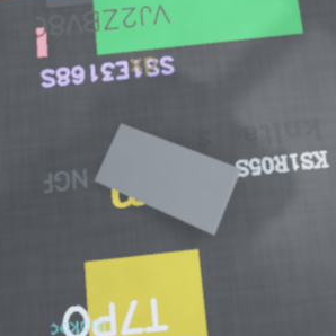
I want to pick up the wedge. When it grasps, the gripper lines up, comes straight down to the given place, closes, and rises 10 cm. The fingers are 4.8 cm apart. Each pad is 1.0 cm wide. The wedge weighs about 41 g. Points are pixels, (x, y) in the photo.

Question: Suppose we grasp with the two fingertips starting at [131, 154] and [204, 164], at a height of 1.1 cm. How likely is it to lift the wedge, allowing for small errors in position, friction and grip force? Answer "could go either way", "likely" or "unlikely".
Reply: unlikely
